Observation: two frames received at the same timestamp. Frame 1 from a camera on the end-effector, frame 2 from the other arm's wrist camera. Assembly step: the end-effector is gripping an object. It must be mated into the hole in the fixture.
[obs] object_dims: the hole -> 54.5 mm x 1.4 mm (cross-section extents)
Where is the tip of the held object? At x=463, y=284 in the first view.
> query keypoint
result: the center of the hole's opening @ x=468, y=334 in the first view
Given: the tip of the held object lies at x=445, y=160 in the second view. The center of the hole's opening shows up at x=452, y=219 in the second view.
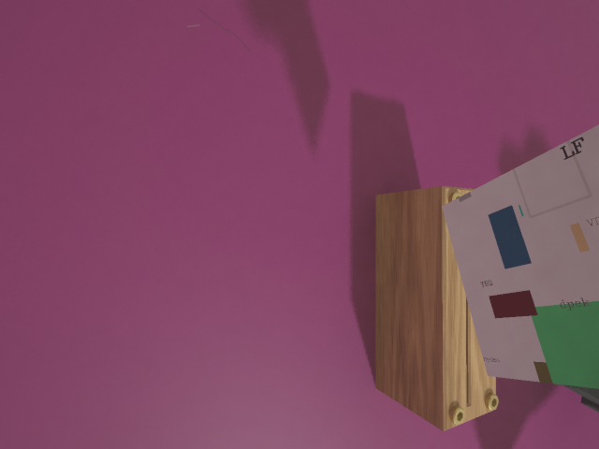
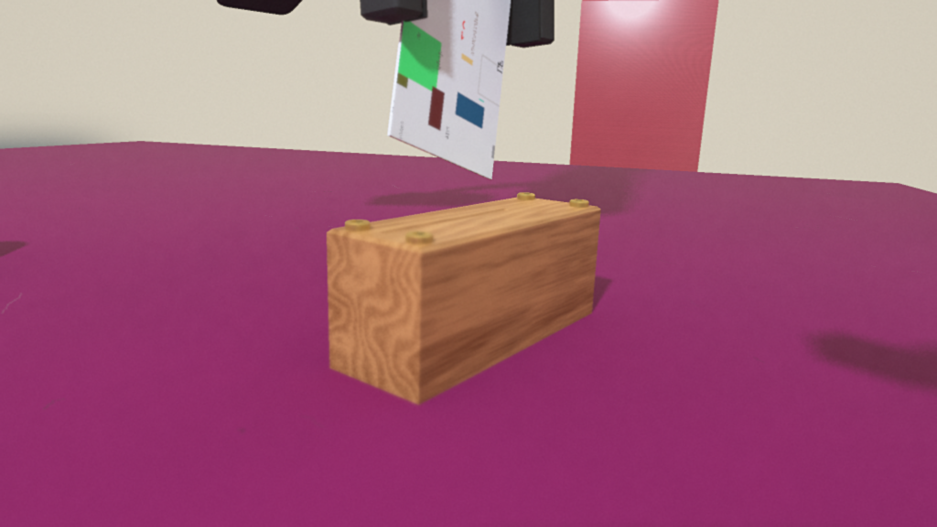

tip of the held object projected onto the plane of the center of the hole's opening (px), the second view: x=444, y=202
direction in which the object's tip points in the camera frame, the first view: [-0.32, 0.32, 0.89]

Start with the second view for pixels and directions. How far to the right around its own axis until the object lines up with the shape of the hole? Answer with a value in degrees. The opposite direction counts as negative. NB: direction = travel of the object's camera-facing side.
-0.2
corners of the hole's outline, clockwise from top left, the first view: x=466, y=266, x=469, y=266, x=469, y=401, x=467, y=402
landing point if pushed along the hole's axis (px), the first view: x=428, y=278
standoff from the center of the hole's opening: 13.9 mm
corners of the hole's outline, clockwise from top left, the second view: x=384, y=231, x=502, y=209, x=506, y=209, x=388, y=232

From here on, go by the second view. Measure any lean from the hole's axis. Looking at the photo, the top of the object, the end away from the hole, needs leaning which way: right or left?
left

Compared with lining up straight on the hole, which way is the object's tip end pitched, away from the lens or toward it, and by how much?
Toward the lens, 18.9°

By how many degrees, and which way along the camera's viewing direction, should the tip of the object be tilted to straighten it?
18.9° away from the camera
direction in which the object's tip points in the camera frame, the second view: [-0.11, 0.99, -0.08]

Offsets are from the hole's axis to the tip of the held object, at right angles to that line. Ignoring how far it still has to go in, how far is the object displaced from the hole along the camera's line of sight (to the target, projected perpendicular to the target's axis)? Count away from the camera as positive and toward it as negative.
+31.9 mm

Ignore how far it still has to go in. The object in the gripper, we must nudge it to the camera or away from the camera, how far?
To the camera, 31.9 mm.
